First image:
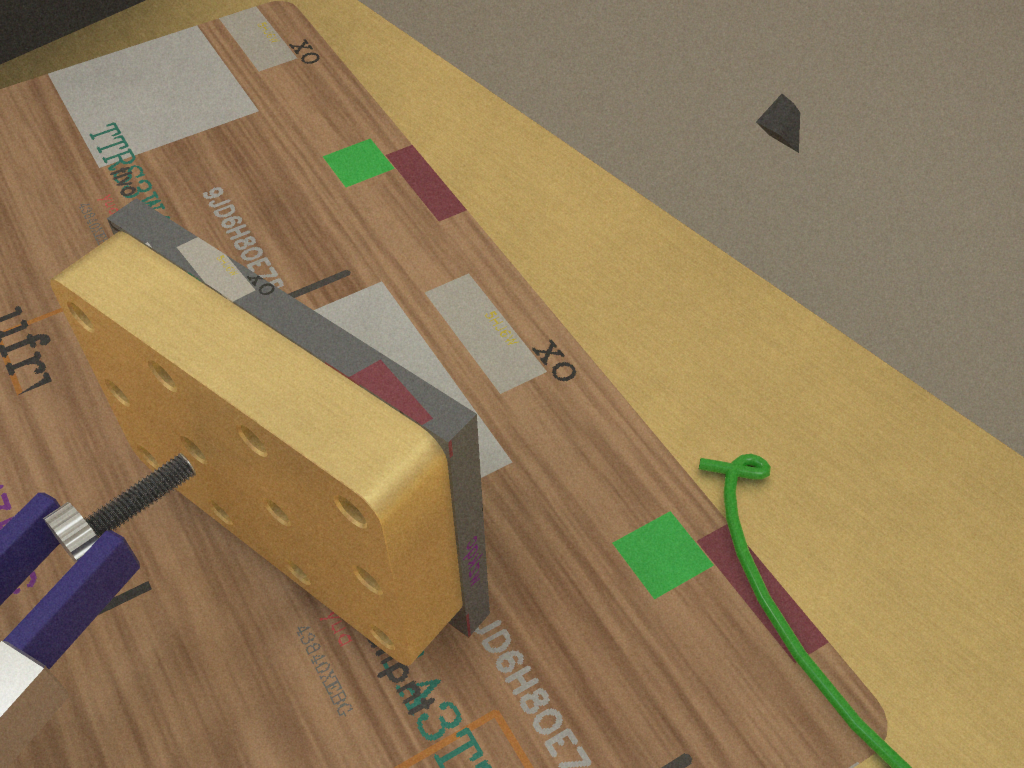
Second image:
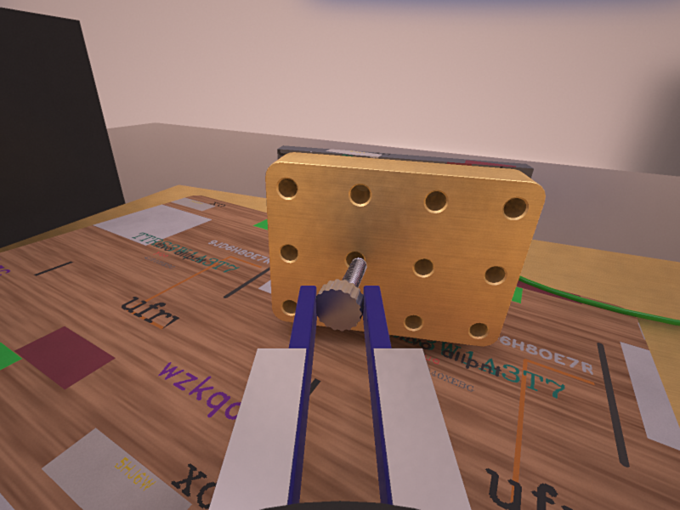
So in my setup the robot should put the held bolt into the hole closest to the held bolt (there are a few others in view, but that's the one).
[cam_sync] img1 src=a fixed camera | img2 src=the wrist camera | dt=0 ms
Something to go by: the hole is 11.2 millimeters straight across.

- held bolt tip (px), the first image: (188, 463)
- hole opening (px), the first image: (193, 450)
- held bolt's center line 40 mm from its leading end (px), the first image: (85, 533)
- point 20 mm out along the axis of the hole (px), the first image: (149, 488)
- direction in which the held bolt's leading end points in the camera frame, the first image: [0.72, -0.55, 0.42]
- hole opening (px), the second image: (354, 260)
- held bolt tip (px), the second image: (359, 264)
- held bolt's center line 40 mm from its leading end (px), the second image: (341, 301)
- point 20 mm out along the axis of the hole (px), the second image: (351, 277)
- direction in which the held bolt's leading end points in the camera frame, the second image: [0.27, -0.43, 0.86]
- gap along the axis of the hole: 5 mm
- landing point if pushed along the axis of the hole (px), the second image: (359, 261)
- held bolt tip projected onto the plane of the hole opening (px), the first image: (199, 454)
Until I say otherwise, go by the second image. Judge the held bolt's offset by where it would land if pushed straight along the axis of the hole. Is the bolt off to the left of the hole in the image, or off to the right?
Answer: It's off to the right.
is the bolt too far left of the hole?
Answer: no
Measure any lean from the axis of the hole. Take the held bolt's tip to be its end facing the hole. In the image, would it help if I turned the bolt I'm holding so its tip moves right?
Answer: No
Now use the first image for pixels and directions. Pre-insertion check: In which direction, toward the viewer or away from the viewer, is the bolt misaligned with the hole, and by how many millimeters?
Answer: Toward the viewer, 2 mm
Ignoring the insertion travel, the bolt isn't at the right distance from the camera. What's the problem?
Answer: It's too close to the camera.
